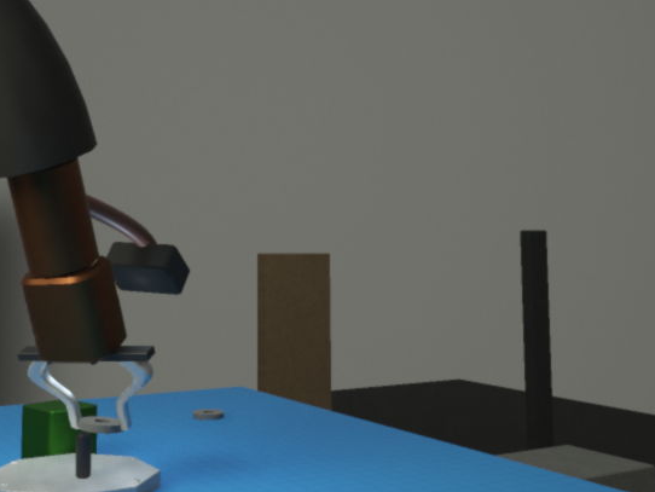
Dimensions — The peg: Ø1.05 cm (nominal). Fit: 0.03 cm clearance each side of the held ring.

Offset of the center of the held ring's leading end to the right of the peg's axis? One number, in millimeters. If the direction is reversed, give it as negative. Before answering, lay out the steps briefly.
Lower end at (101, 428), peg at (83, 433)
Gap along the axis ≈ 3.1 mm
Pushed straight on, it lands at (101, 433)
Its miss has a component of 17.5 px right
Scale that way ≈ 1.46 px/mm
Offset = 17.5 / 1.46 = 12.0 mm
Final answer: 12.0
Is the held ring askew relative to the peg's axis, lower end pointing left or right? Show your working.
Lower end at (101, 428)
10 mm back along its center line: (102, 414)
If it were straight, that would be at (101, 414)
The difference has a component of 1.2 px right
At about 1.45 px/mm, that's 1.2 / 1.45 = 0.8 mm
Its upper end leans asin(0.8 / 10) = 5° that way, so its lower end points left
Final answer: left
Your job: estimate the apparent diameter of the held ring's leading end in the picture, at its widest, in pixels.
46 px
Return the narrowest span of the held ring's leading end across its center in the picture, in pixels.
9 px
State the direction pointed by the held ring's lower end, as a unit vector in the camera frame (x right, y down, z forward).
[-0.09, 0.99, -0.11]
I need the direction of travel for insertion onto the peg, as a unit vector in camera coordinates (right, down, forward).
[0.00, 0.99, -0.11]
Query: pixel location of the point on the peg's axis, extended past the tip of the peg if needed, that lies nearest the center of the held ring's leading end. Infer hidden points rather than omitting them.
(83, 428)
